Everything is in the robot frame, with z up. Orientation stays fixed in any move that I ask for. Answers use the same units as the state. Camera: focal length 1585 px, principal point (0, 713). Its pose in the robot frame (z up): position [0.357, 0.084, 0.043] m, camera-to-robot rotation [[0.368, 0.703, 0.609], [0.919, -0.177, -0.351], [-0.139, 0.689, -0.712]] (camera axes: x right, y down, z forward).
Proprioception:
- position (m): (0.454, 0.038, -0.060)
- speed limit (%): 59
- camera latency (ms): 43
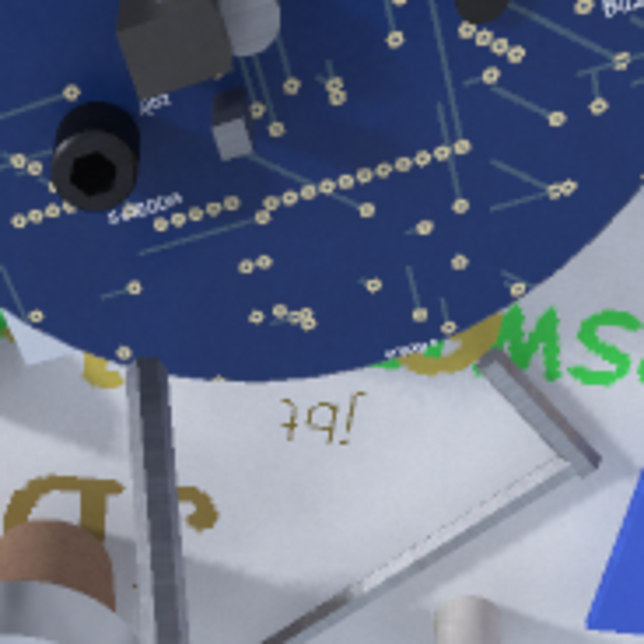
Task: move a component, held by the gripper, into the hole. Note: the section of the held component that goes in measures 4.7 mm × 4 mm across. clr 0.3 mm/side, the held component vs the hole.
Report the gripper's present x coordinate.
0.454 m
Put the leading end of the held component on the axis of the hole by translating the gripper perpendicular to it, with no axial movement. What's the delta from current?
(-0.021, 0.001, 0.002)
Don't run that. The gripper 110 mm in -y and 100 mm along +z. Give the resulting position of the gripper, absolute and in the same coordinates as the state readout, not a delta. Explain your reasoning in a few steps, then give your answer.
Now at (0.454, 0.038, -0.060)
Move by (0.000, -0.110, 0.100)
x: 0.454 + 0.000 = 0.454
y: 0.038 - 0.110 = -0.072
z: -0.060 + 0.100 = 0.040
=> (0.454, -0.072, 0.040)
